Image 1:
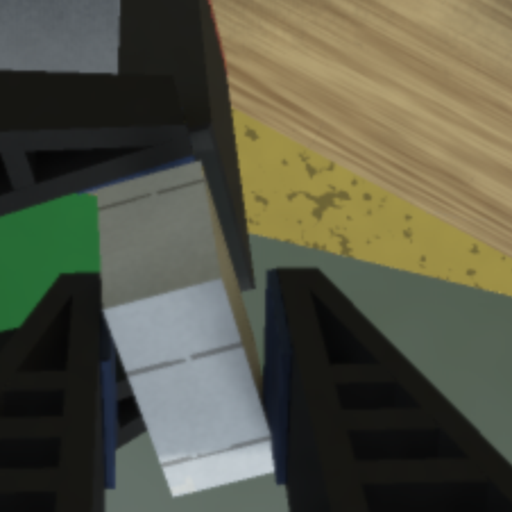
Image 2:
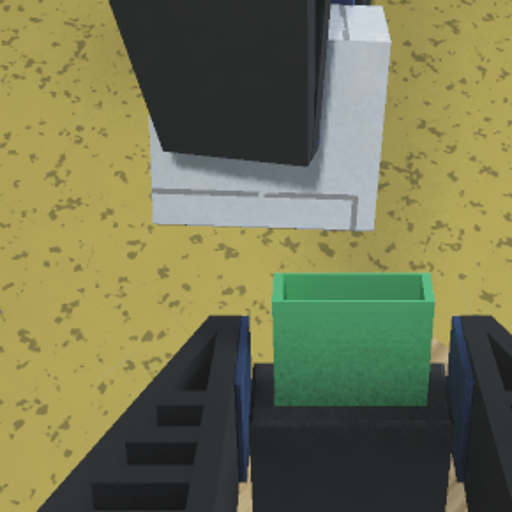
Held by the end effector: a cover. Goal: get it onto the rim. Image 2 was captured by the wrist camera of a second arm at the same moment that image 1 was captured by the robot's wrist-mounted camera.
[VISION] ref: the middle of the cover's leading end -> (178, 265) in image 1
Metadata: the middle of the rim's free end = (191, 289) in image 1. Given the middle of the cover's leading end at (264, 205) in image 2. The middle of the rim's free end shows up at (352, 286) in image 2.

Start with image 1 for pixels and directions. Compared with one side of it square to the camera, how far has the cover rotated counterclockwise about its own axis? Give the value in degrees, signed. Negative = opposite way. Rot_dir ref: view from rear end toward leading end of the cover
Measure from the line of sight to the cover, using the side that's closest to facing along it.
9
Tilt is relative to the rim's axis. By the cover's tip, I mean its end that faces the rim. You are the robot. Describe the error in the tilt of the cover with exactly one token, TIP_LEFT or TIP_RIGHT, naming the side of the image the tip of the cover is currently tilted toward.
TIP_LEFT
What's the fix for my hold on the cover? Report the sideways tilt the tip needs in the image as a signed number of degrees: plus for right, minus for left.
3°
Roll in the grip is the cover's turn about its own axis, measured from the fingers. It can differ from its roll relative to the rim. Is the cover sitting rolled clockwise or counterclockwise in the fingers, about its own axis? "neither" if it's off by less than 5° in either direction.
counterclockwise
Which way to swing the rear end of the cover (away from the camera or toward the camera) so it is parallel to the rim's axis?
toward
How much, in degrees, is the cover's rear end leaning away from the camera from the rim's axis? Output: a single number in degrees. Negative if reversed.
2
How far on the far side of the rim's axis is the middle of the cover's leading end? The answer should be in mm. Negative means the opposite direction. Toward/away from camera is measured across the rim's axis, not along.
-11
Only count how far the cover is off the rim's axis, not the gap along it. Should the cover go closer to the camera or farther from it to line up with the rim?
Farther
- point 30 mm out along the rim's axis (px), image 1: (200, 436)
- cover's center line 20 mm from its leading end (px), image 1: (193, 370)
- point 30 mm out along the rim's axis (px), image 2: (358, 72)
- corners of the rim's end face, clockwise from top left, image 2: (273, 272), (430, 272), (435, 301), (271, 301)
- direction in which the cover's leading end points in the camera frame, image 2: [-0.05, 0.83, 0.55]
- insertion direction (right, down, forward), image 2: [0.00, 0.81, 0.58]
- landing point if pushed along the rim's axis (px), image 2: (267, 283)
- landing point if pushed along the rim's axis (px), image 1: (176, 215)
